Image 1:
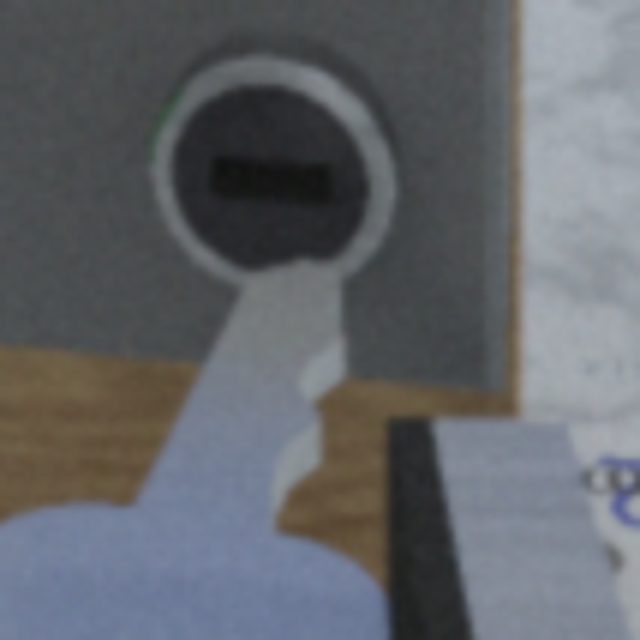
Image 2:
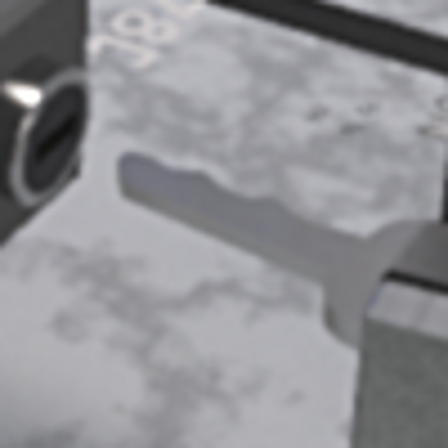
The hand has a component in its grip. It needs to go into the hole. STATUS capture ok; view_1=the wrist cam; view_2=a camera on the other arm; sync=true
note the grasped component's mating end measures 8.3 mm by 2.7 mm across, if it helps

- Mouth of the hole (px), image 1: [269, 180]
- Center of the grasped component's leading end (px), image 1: [321, 282]
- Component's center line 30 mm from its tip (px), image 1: [214, 527]
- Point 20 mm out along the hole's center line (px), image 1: [229, 329]
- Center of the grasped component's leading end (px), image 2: [122, 164]
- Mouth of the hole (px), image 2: [55, 138]
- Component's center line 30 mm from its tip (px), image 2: [332, 254]
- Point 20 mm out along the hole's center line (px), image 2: [200, 196]
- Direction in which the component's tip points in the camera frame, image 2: [-0.81, -0.30, 0.50]
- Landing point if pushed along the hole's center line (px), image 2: [73, 144]
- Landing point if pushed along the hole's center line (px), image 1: [331, 232]

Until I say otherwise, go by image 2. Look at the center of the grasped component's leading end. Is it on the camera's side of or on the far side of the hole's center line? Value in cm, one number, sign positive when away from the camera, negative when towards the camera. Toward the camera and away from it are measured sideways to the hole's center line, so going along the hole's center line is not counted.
0.56

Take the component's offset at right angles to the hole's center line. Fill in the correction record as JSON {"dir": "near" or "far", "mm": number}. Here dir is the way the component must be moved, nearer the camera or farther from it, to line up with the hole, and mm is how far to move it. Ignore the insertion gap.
{"dir": "near", "mm": 5.6}

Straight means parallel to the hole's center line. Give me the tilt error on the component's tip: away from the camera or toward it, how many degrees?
Away from the camera, 6.1°

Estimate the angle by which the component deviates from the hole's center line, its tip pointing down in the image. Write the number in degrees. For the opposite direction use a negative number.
-1.1

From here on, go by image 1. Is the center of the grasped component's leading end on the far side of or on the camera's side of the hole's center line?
Far side

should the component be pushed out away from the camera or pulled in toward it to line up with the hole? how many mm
pulled in toward the camera, 2.4 mm
